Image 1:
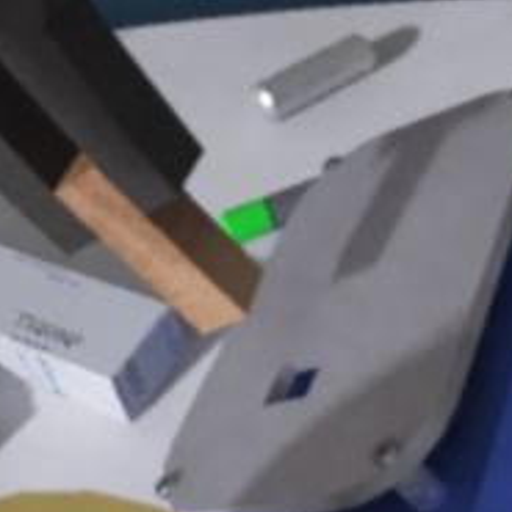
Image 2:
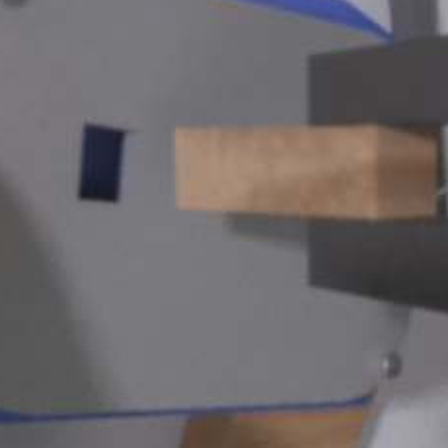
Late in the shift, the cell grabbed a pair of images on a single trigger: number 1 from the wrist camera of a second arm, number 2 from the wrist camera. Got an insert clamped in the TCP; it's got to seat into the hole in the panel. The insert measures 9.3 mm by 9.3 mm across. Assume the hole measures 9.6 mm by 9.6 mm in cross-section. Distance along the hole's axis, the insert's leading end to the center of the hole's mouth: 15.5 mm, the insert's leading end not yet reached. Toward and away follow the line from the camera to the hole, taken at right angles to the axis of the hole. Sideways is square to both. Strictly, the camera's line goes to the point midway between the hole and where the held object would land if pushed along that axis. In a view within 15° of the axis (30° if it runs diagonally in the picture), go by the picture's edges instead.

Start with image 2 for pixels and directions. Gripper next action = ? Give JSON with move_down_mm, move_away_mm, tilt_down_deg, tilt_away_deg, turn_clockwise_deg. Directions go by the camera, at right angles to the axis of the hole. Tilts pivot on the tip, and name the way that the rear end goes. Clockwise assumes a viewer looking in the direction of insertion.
{"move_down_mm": 0.0, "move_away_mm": -1.8, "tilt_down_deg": 0, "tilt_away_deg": 2, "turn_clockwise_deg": 6}
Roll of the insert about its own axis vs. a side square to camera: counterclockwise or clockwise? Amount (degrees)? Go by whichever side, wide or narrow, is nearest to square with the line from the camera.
2° counterclockwise
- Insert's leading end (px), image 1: (233, 302)
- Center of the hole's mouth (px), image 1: (295, 377)
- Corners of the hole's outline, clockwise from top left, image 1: (284, 359), (328, 347), (306, 396), (262, 406)
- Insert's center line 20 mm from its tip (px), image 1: (140, 211)
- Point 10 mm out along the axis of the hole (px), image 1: (253, 335)
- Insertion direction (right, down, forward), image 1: [0.51, 0.65, 0.57]
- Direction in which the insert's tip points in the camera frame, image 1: [0.52, 0.61, 0.60]
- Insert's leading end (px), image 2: (205, 167)
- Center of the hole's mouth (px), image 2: (110, 164)
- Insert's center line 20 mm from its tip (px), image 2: (329, 169)
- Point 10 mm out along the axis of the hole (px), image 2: (163, 166)
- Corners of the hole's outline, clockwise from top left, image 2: (83, 122), (141, 131), (135, 205), (77, 199)
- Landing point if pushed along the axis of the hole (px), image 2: (120, 165)
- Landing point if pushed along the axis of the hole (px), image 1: (298, 368)
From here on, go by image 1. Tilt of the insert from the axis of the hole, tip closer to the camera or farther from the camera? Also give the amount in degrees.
1° farther
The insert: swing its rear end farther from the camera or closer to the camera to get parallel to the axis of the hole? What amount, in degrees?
1° farther
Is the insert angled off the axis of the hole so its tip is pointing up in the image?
Yes
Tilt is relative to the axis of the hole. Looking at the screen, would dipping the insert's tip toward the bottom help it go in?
Yes
